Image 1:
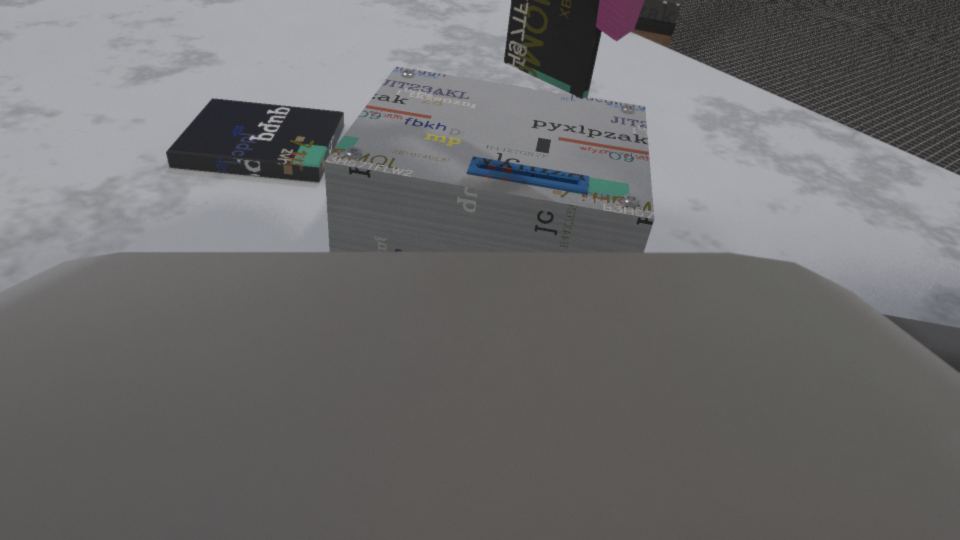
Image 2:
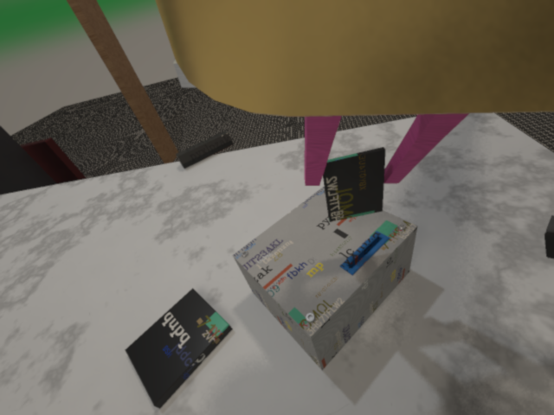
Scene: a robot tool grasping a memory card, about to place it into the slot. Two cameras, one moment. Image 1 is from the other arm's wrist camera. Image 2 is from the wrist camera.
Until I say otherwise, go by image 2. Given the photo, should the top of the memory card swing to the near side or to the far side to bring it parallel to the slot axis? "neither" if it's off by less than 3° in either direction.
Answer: neither
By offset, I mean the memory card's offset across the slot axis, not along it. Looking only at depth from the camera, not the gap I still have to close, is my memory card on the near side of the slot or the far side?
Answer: It's on the far side.
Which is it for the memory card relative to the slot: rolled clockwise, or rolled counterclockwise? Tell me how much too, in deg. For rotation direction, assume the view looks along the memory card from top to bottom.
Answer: 36° clockwise
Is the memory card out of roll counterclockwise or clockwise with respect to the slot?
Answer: clockwise
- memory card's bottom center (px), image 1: (544, 79)
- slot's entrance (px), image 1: (529, 172)
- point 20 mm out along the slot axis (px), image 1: (541, 95)
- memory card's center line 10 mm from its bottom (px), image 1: (551, 36)
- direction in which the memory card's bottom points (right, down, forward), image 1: [-0.09, 0.78, 0.62]
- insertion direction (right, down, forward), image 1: [-0.09, 0.78, 0.62]
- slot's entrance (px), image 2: (365, 250)
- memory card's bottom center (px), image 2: (355, 215)
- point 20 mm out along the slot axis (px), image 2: (365, 223)
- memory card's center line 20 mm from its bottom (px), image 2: (353, 180)
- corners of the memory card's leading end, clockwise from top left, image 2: (328, 219), (380, 208), (382, 211), (329, 222)
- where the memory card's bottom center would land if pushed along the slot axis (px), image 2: (356, 246)
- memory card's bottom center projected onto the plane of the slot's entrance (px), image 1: (530, 162)
